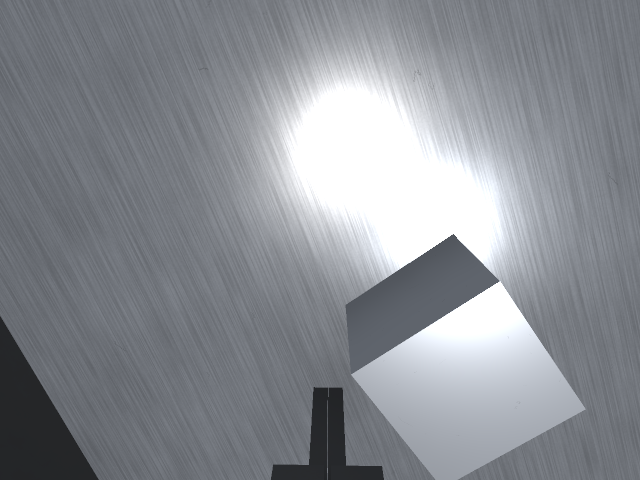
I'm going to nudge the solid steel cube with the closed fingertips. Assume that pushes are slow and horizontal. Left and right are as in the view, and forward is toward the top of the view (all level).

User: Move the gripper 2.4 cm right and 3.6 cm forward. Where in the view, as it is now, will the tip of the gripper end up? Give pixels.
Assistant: (387, 327)

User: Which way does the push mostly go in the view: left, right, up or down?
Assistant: up

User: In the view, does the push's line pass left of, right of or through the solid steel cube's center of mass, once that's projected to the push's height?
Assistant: Left of it

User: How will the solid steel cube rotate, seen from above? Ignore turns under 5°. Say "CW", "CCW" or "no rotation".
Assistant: CW

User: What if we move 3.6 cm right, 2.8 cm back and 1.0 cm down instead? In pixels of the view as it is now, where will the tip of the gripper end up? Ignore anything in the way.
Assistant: (405, 445)
